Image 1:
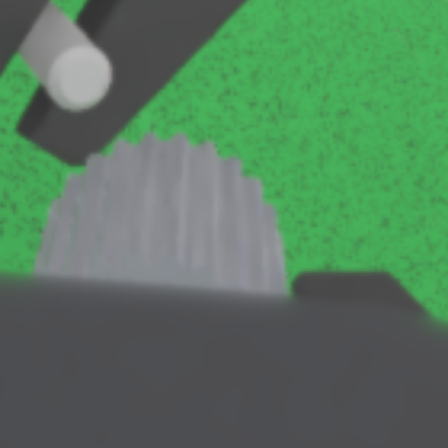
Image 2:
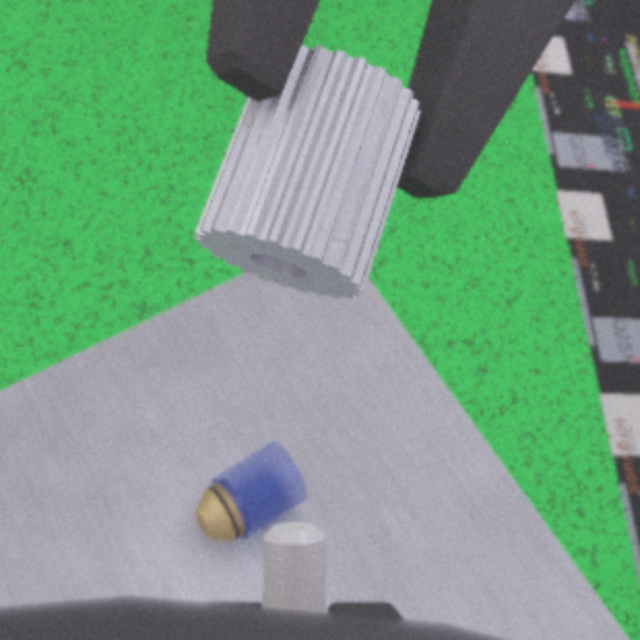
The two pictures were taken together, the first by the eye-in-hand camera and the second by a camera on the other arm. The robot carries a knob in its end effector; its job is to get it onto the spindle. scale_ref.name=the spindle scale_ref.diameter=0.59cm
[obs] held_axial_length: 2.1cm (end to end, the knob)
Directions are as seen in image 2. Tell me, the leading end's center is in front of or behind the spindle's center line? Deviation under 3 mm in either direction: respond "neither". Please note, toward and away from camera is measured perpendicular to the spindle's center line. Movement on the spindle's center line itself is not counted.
behind

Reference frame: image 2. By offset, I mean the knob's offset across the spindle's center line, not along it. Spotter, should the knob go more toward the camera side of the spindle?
Yes

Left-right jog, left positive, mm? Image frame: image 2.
-1.8 mm

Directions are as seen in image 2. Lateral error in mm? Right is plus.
-1.8 mm

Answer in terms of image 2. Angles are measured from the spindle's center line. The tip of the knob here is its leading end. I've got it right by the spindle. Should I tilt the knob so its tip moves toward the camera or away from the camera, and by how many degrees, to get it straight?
Tip away from the camera, 11°

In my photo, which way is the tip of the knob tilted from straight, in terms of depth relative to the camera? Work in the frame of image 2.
Toward the camera

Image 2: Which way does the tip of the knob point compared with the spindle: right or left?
Left

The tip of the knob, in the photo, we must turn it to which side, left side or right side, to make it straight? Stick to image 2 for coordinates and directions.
right
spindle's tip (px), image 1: (82, 81)
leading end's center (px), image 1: (162, 251)
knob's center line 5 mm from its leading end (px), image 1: (159, 281)
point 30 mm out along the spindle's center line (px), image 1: (199, 215)
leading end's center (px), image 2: (278, 265)
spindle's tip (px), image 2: (294, 527)
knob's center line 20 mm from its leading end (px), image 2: (338, 96)
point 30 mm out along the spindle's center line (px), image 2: (296, 210)
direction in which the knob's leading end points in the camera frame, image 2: [-0.31, 0.89, -0.34]
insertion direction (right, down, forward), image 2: [0.00, 0.99, -0.15]
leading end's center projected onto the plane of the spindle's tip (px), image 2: (275, 517)
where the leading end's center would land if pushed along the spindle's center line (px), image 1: (72, 134)
